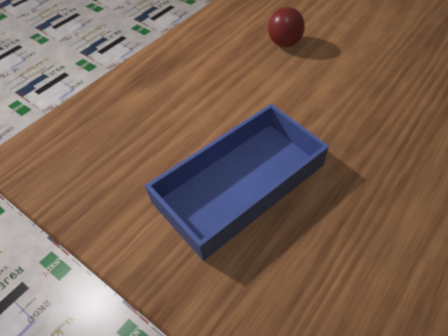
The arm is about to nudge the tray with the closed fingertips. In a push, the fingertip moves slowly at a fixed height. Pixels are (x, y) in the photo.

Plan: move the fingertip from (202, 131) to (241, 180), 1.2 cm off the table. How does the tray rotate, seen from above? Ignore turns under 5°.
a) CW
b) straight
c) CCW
b
